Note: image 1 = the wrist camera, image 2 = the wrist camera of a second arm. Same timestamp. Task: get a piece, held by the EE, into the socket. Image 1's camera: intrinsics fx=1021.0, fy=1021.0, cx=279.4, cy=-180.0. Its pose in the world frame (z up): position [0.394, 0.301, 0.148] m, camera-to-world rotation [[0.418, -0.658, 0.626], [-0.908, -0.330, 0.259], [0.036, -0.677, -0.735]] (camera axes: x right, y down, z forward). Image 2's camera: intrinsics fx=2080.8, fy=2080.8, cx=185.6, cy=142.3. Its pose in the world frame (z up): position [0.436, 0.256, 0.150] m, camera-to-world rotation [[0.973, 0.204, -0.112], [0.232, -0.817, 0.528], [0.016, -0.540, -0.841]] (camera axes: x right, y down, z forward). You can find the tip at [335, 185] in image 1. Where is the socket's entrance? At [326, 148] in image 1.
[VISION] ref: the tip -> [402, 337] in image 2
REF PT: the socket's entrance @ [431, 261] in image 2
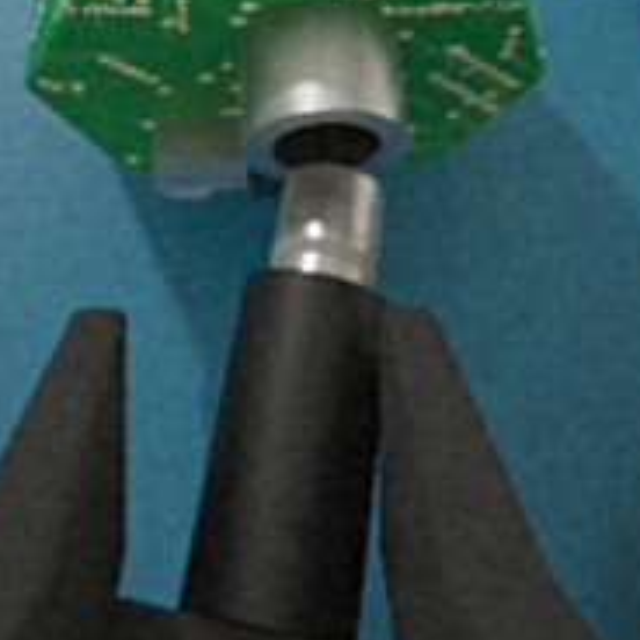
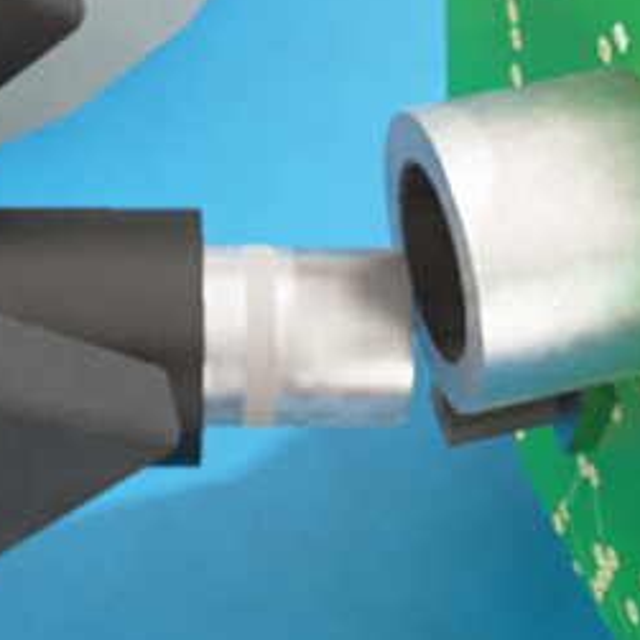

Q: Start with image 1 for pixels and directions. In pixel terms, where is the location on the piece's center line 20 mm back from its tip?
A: [301, 404]
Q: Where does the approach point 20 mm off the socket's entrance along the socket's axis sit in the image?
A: [345, 375]
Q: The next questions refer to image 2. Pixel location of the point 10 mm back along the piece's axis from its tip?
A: [219, 336]
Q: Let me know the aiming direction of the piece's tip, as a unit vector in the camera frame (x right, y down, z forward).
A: [1.00, 0.00, 0.02]
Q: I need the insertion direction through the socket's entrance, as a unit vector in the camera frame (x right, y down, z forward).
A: [0.97, -0.20, 0.14]
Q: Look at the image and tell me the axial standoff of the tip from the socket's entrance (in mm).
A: 1
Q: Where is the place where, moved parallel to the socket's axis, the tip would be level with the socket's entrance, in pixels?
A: [426, 331]
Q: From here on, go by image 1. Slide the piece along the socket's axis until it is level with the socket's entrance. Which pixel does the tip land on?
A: [334, 172]
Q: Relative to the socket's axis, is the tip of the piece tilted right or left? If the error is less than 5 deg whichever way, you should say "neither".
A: Right
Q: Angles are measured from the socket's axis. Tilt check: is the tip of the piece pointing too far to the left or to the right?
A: right
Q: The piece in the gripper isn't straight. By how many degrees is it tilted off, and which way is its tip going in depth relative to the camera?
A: 2°, tip away from the camera
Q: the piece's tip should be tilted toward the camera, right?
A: yes
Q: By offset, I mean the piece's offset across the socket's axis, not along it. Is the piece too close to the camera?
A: No.
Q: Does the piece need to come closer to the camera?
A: Yes.
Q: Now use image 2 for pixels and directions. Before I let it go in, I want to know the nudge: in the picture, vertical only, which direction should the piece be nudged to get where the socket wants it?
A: Up
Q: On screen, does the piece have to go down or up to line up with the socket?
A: Up
